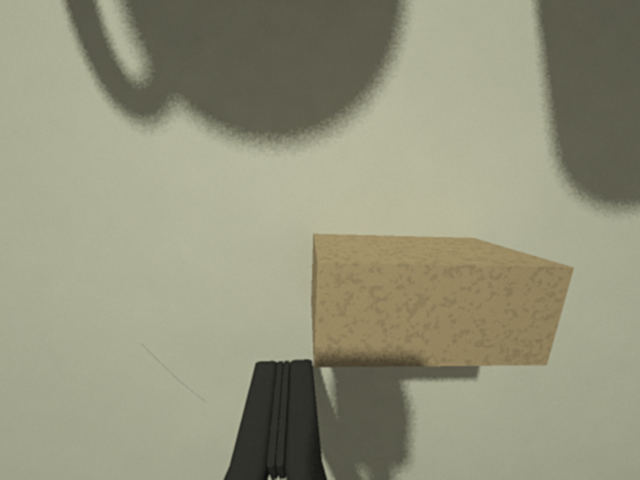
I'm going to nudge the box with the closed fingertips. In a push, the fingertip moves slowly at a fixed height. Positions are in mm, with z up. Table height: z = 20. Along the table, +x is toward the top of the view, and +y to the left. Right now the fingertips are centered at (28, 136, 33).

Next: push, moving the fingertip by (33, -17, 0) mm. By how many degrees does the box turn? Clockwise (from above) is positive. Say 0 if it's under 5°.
21

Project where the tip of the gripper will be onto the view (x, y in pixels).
(327, 292)

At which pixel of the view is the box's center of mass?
(411, 288)

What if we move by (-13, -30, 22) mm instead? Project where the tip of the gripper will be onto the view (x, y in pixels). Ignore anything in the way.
(371, 446)
